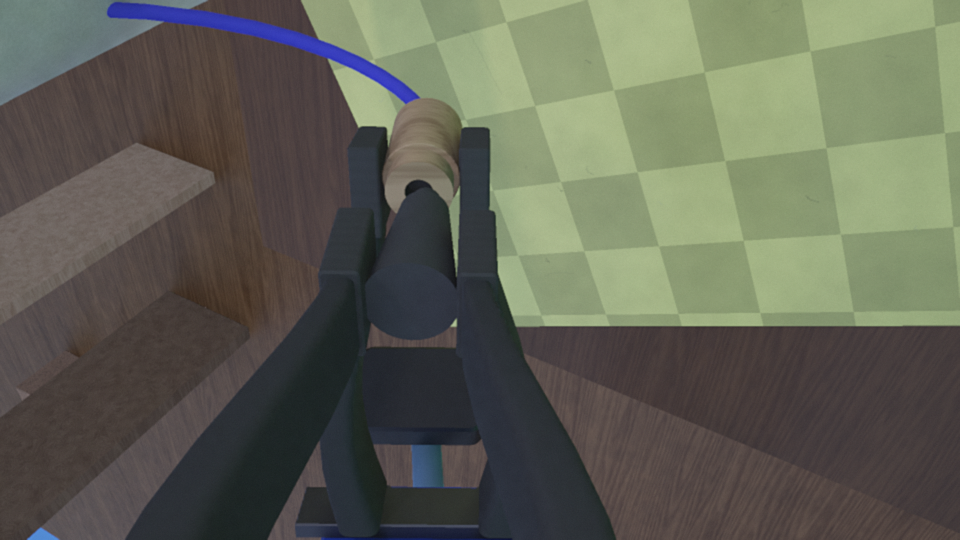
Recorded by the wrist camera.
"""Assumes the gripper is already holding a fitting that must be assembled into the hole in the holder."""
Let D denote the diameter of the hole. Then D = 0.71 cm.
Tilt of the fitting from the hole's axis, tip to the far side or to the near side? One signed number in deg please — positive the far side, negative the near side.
-1

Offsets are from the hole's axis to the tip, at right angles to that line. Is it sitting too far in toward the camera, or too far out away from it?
Too far in toward the camera

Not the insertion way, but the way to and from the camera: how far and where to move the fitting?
1.7 mm farther from the camera

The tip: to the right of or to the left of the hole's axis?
right

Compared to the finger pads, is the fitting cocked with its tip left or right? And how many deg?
1 degree right
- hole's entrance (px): (419,192)
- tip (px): (426,199)
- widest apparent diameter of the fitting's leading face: 29 px
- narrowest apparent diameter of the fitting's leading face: 24 px
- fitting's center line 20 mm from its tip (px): (419,245)
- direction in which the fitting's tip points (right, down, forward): [0.02, -0.58, 0.81]
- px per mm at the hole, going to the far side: 3.5
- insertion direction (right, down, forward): [0.01, -0.57, 0.82]
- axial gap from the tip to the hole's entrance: 5.7 mm
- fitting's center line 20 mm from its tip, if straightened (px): (420,244)
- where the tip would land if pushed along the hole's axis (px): (428,187)
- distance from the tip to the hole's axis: 2.7 mm
